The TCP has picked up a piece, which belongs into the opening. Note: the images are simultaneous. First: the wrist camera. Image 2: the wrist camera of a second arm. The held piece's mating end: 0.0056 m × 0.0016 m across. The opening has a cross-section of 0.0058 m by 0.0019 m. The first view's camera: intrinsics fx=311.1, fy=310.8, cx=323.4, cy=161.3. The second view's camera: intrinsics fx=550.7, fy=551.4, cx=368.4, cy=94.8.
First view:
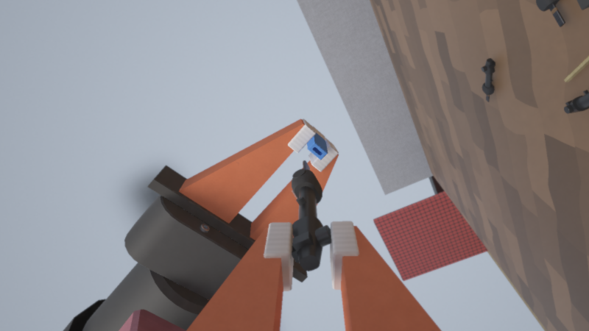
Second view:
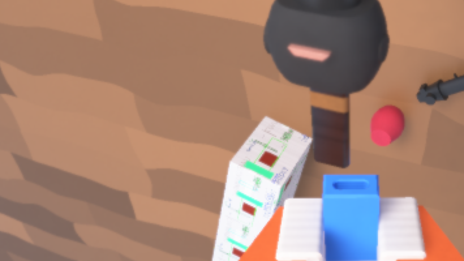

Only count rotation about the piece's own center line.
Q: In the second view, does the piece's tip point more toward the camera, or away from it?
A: away

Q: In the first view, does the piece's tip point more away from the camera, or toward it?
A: away

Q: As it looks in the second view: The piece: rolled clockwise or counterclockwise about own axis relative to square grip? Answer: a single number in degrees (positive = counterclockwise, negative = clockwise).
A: 26

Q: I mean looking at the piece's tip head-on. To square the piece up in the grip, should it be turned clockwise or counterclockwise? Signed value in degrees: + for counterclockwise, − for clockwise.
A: 26
